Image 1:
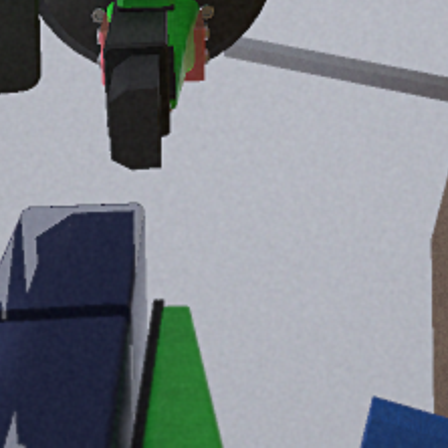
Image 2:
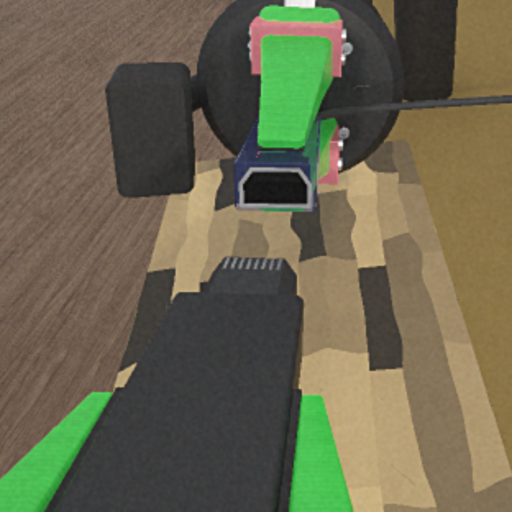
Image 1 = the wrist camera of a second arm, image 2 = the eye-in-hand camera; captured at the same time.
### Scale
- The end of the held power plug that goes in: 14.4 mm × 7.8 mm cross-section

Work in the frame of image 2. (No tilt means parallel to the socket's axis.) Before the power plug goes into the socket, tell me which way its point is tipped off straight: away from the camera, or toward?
Away

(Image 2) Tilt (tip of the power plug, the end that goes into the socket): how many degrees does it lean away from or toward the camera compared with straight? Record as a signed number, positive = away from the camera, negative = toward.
3°
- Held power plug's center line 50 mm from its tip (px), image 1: (143, 21)
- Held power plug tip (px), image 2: (255, 277)

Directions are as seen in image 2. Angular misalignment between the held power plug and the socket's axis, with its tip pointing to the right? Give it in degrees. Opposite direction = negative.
2

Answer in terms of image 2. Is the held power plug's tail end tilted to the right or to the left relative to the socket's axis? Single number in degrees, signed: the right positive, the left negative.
-2
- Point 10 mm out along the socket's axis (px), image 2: (270, 207)
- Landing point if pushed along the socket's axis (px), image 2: (276, 195)
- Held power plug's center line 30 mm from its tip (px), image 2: (210, 419)

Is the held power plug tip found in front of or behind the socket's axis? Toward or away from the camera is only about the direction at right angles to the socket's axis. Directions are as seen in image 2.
Behind

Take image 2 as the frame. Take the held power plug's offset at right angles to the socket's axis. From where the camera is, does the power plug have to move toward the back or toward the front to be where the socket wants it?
front
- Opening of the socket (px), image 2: (275, 187)
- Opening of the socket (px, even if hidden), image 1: (87, 282)
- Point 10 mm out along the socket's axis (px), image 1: (101, 222)
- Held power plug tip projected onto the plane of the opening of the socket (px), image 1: (105, 282)
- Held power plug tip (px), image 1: (134, 130)
